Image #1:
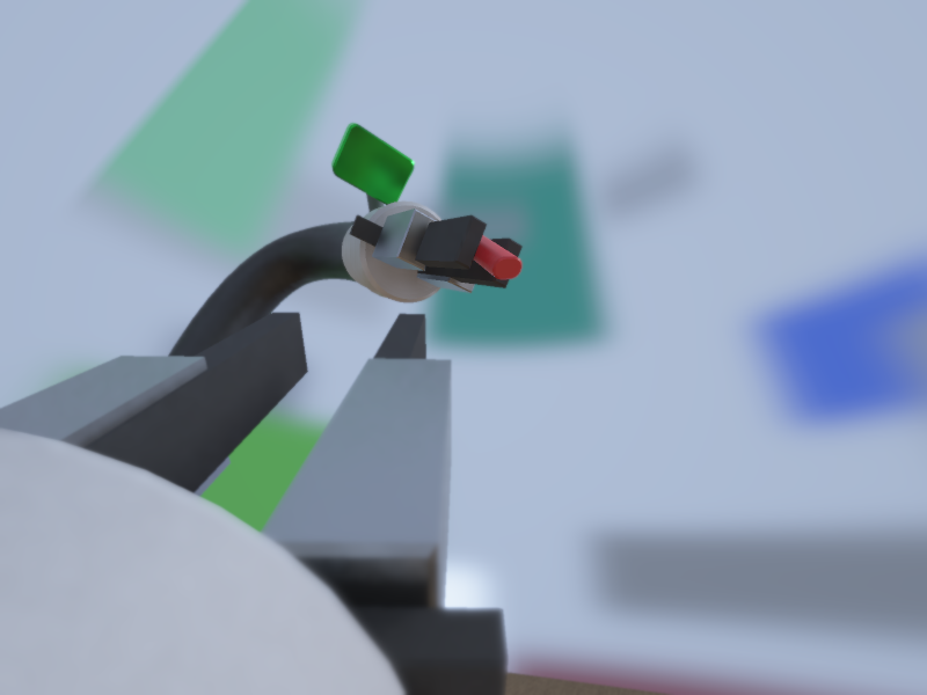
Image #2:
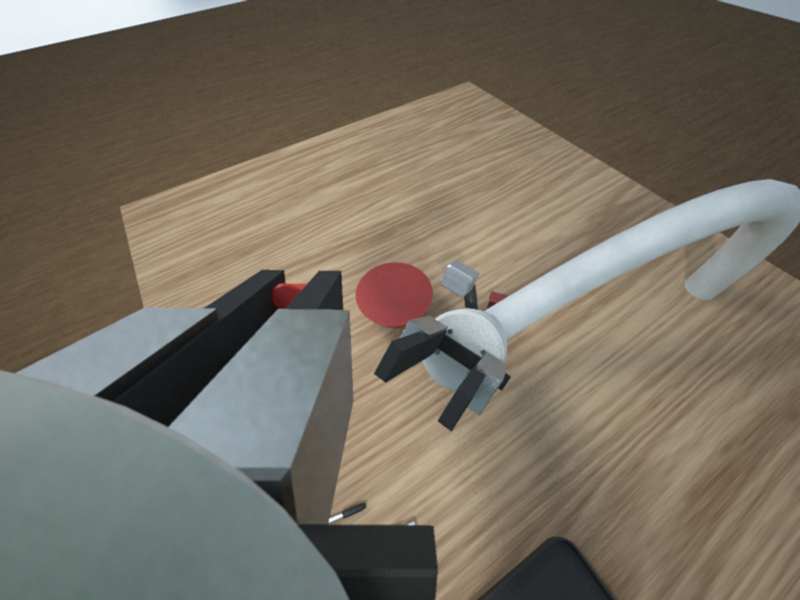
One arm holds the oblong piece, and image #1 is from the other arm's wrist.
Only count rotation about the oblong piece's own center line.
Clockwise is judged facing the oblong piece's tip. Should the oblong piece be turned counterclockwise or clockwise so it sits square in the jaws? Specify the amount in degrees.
Clockwise, 25.8°
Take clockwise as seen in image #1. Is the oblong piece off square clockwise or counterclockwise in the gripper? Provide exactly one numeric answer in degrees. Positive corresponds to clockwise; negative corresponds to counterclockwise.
-25.8
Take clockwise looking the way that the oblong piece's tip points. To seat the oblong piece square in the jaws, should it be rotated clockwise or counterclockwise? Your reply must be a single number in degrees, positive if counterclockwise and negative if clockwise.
+25.8
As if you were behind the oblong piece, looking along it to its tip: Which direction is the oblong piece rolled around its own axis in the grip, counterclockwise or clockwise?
Clockwise
